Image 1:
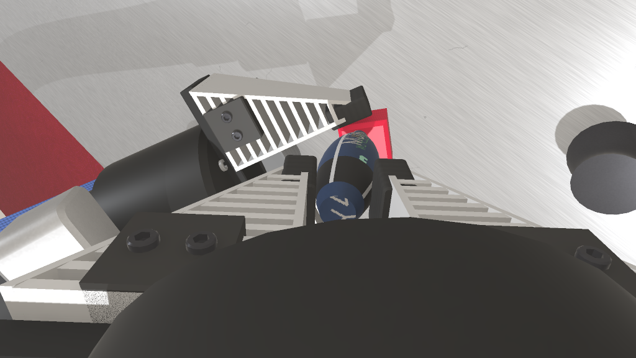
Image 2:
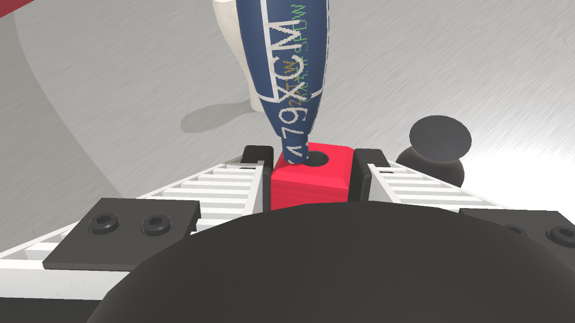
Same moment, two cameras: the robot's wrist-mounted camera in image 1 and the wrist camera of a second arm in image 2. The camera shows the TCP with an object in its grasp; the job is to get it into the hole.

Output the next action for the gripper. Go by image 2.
Tilt the object's rear end 5° right, pivoting on its tip. Move the object 5 mm right and 1 mm farther from the camera. Then push it straight in.
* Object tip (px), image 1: [358, 138]
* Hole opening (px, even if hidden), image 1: [364, 147]
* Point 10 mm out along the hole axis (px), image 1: [363, 157]
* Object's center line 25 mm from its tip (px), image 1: [352, 159]
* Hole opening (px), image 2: [313, 158]
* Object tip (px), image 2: [296, 157]
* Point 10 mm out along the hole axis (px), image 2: [315, 125]
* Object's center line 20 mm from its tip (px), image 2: [289, 86]
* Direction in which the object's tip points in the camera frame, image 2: [0.09, 0.84, 0.53]
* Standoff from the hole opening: 1 mm
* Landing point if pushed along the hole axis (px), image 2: [296, 159]
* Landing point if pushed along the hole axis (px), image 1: [359, 137]
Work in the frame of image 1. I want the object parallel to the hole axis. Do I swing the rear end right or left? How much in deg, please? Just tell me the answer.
2° right
